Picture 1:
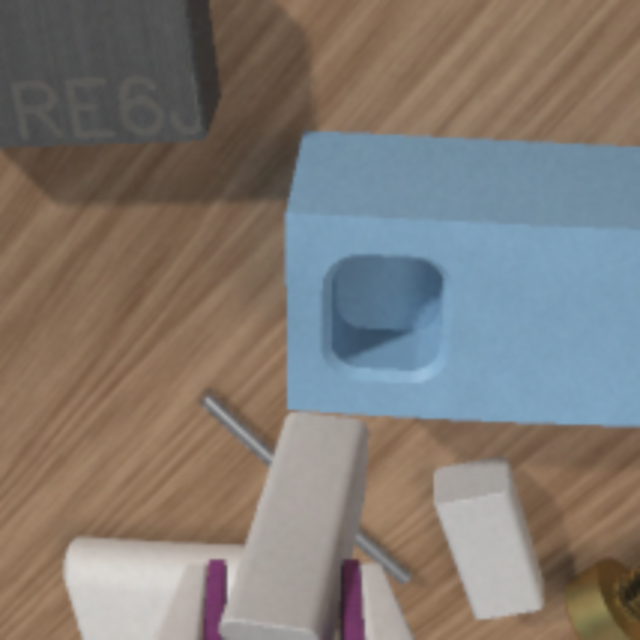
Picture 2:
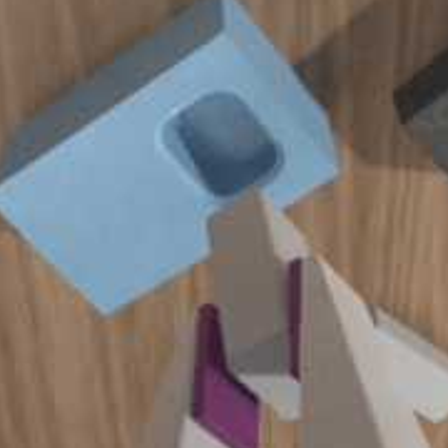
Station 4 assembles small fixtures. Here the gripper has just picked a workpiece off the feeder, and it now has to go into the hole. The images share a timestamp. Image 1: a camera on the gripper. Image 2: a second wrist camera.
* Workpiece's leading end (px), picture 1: [326, 458]
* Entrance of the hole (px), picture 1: [386, 321]
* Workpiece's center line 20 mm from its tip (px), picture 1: [299, 559]
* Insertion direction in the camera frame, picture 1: [0.11, -0.46, 0.88]
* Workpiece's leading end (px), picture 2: [256, 231]
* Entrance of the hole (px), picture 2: [219, 149]
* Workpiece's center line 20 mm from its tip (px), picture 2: [271, 300]
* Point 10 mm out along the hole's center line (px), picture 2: [219, 174]
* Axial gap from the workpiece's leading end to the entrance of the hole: 34.7 mm
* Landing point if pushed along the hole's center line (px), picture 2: [250, 135]
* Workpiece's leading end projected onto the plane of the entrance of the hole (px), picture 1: [344, 313]

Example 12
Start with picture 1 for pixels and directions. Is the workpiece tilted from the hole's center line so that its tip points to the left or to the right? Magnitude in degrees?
5 degrees right

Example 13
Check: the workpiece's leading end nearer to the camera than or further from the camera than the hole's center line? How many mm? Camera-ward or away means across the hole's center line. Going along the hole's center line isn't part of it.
0.8 mm nearer

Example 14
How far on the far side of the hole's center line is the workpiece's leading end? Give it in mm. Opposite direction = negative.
-0.8

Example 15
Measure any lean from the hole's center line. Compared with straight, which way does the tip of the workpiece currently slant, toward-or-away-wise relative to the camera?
Away from the camera

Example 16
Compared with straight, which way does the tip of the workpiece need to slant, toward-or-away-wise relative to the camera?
Toward the camera

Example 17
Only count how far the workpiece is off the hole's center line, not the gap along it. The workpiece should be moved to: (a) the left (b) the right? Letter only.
b

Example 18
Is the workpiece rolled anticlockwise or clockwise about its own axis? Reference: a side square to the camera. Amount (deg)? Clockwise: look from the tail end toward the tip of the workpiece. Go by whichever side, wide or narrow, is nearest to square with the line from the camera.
10 degrees anticlockwise
